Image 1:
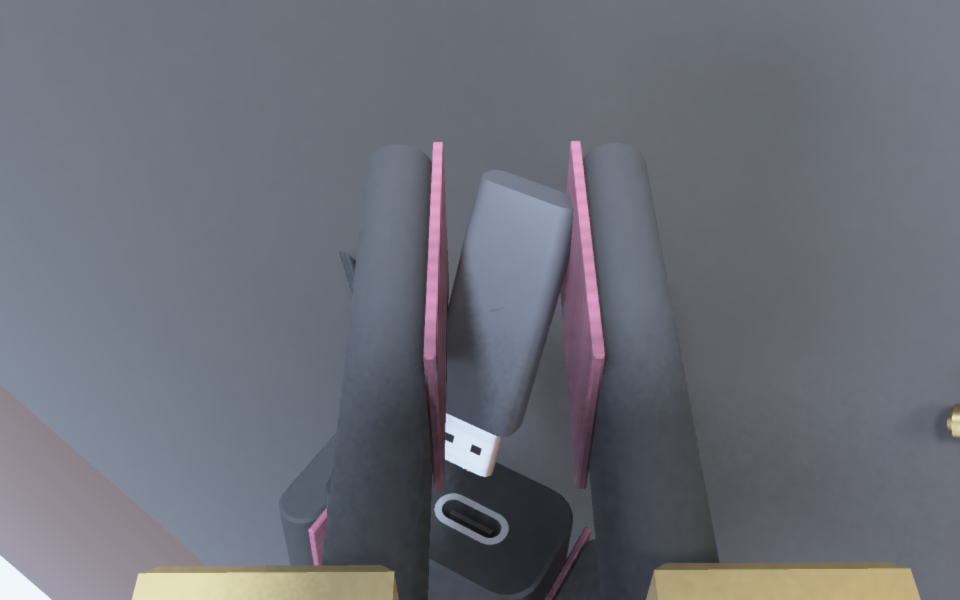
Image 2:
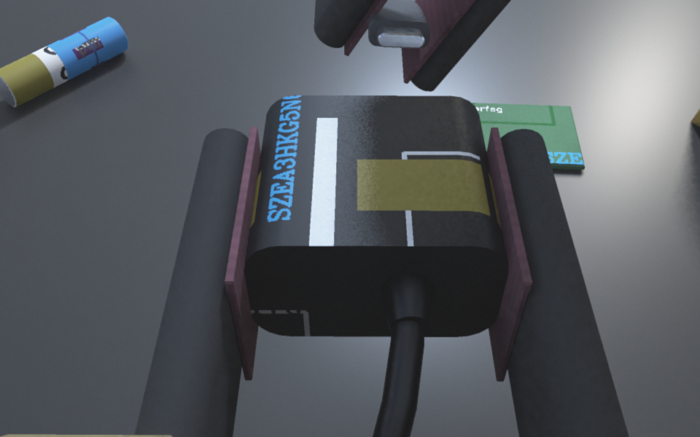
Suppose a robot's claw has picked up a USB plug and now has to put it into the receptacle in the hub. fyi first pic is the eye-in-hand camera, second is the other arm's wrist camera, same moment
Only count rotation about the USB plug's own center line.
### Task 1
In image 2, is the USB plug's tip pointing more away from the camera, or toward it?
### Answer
Toward
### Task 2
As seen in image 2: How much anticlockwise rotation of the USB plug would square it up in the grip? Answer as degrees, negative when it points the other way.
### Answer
-25
